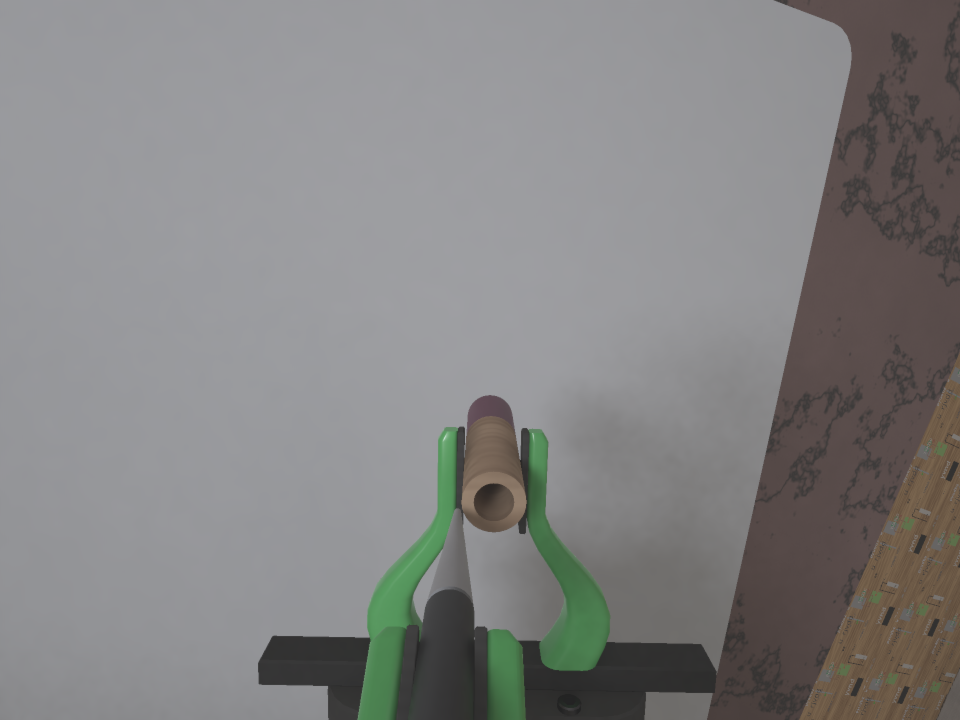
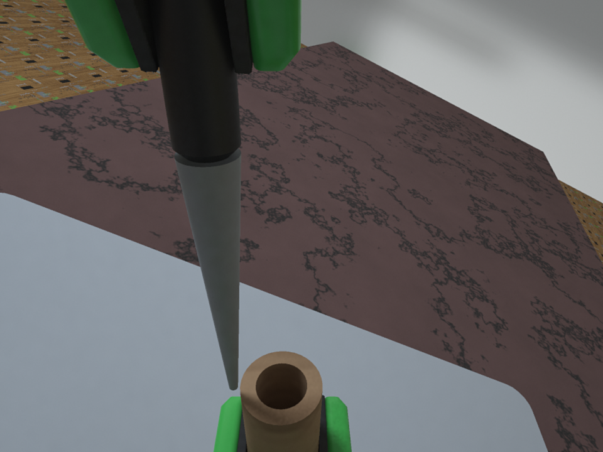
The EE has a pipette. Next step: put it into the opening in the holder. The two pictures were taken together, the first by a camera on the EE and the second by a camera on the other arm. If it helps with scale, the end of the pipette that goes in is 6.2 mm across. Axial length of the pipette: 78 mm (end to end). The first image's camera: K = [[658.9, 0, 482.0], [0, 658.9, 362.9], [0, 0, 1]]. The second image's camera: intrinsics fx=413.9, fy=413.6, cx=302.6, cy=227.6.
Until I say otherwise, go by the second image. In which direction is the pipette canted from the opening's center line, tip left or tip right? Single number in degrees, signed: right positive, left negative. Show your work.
Tip at [233, 386]
30 mm back along its center line: [212, 195]
If it were straight, that would be at [207, 205]
The difference has a component of 4.5 px right
At about 10.33 px/mm, that's 4.5 / 10.33 = 0.4 mm
Its rear end leans asin(0.4 / 30) = 1° that way, so its tip points left
So: -1
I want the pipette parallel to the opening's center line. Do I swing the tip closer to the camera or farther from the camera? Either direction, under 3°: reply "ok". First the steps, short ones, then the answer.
Tip at [233, 386]
30 mm back along its center line: [212, 195]
If it were straight, that would be at [207, 205]
The difference has a component of 10.2 px farther from the camera
At about 5.35 px/mm, that's 10.2 / 5.35 = 1.9 mm
Its rear end leans asin(1.9 / 30) = 4° that way, so its tip points closer to the camera
So: farther
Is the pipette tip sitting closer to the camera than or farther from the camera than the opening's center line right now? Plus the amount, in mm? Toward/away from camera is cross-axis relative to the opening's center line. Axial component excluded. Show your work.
The second image: tip at [233, 386], opening at [281, 385]
The first image: tip at [457, 511], opening at [493, 502]
Let g be the gap along the axis, d the offset away from the second image's camera, and s the offset to the right in the second image
s ≈ -6.7 mm
In the second image it looks 0.1 mm out along the axis: 0.55 g + 0.83 d + 0.08 s = 0.1
In the first image it looks 1.4 mm out along the axis: 0.4 g - 0.91 d - 0.08 s = 1.4
Solving: g = 1.6 mm, d = -0.3 mm
So: 0.3 mm closer
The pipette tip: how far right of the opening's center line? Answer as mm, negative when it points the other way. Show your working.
Tip at [233, 386], opening at [281, 385]
Gap along the axis ≈ 1.6 mm
Pushed straight in, it lands at [234, 393]
Its miss has a component of 47.5 px left
Scale that way ≈ 7.07 px/mm
Offset = 47.5 / 7.07 = 6.7 mm
So: -6.7
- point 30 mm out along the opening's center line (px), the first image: [498, 591]
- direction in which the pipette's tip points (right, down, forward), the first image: [-0.01, -0.14, 0.99]
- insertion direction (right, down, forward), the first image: [0.00, -0.21, 0.98]
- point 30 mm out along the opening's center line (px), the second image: [276, 212]
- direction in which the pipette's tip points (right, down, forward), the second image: [-0.02, 0.85, 0.53]
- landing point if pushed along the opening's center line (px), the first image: [457, 508]
